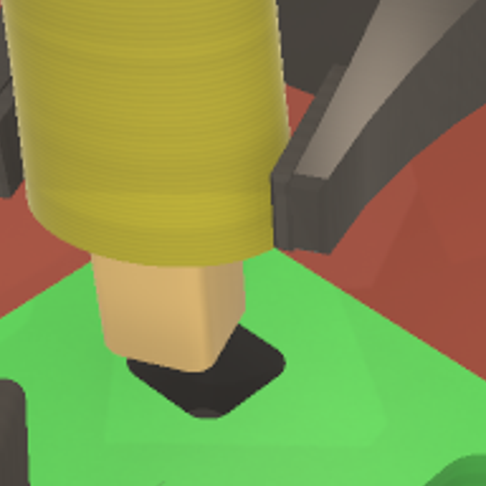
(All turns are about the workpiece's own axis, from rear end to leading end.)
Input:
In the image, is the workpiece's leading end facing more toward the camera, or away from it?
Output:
away

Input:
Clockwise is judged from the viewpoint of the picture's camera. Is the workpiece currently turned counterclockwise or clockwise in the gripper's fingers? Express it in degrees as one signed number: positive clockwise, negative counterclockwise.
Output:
2

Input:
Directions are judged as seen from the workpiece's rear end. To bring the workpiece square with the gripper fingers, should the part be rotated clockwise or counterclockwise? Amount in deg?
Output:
counterclockwise, 2 deg
